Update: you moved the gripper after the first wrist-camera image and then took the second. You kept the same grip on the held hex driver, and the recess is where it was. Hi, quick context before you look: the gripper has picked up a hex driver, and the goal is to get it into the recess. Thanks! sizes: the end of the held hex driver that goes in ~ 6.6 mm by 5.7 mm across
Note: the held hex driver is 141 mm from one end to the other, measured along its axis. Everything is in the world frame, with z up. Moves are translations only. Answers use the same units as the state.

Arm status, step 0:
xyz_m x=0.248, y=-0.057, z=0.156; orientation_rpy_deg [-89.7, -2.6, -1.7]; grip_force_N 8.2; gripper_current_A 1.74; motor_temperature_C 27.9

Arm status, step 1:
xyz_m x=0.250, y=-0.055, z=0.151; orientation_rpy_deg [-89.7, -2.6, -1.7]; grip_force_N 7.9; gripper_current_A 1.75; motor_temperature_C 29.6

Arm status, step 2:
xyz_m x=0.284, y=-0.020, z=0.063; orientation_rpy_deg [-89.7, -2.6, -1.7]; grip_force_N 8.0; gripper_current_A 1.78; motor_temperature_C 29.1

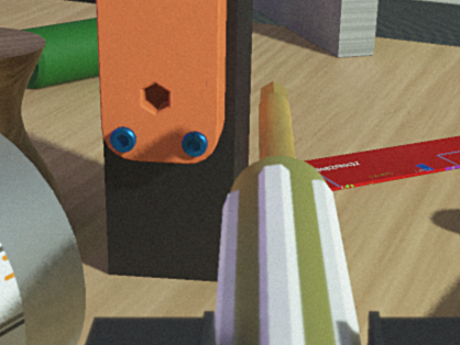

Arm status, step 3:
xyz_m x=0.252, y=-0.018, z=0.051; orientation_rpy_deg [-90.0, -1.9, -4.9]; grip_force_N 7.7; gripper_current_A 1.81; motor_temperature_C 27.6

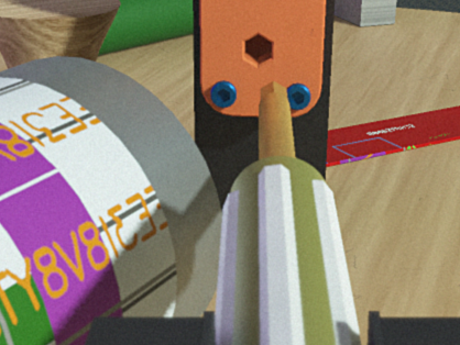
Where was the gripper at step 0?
x=0.248, y=-0.057, z=0.156

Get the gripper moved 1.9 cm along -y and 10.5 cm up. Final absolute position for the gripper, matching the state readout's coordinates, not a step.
x=0.252, y=-0.037, z=0.156
